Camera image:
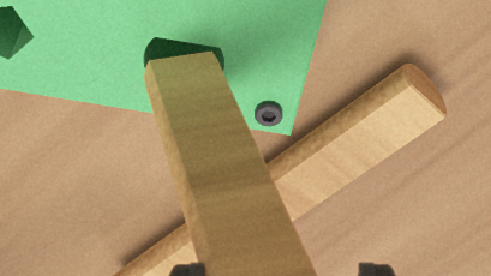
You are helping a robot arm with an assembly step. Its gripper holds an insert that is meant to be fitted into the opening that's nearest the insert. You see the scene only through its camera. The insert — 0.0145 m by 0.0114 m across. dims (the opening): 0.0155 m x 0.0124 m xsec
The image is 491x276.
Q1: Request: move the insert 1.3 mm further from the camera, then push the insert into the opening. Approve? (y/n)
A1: No. That move goes the wrong way. Swing the insert's rear end 14° to the left and 10° further from the camera, pivoting on its tip. Turn it 12° clockwise, as seen from its rear end. Move the insert 1.3 mm nearer to the camera. Then slide it straight in.

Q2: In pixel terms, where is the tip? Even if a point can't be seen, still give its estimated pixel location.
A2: (181, 74)

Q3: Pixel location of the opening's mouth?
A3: (184, 62)

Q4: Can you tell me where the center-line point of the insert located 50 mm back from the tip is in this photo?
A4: (242, 234)

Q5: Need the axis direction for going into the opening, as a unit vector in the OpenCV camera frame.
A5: [0.03, -0.54, 0.84]

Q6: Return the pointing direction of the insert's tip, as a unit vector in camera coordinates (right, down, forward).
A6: [-0.23, -0.41, 0.88]

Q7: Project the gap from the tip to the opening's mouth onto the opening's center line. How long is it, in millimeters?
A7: 2.1 mm

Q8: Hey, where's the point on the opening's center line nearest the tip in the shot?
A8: (183, 68)

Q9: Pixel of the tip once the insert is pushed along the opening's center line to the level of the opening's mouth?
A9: (182, 67)
